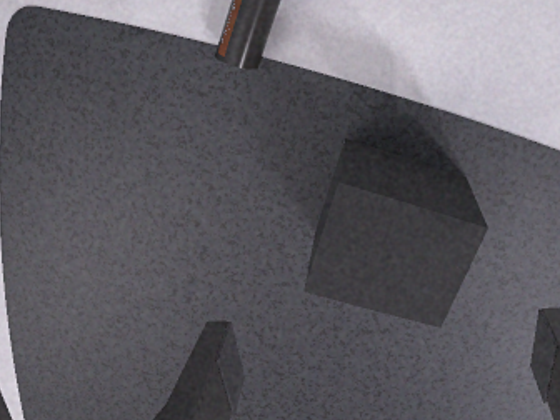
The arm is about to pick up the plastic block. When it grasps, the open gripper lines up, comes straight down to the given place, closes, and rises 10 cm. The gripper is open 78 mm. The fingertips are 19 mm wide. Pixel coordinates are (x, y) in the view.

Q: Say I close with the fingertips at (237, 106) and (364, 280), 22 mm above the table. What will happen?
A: A finger hits the plastic block on the way in.
